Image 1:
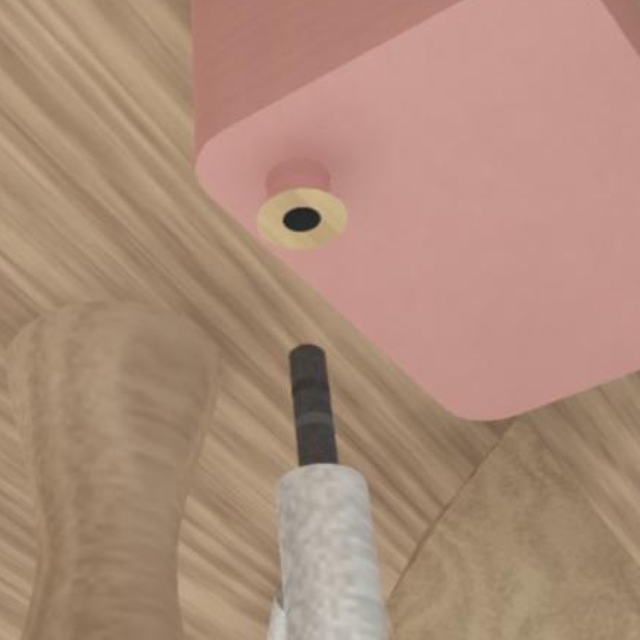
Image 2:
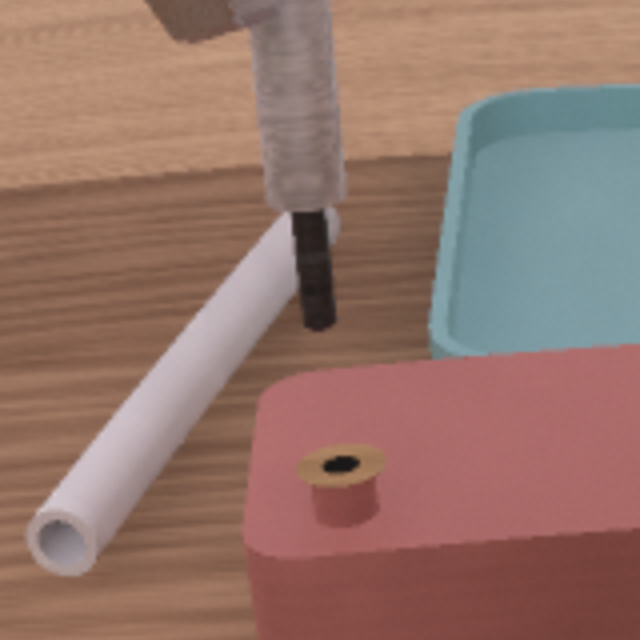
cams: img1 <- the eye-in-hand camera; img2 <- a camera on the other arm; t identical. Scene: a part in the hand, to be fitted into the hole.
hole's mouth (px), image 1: [301, 219]
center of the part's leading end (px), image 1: [306, 350]
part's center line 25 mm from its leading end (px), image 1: [334, 617]
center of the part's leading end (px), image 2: [320, 326]
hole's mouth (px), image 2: [341, 465]
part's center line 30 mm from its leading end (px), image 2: [291, 43]
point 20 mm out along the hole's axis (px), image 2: [321, 290]
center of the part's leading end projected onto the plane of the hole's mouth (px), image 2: [336, 469]
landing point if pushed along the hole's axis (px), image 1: [292, 220]
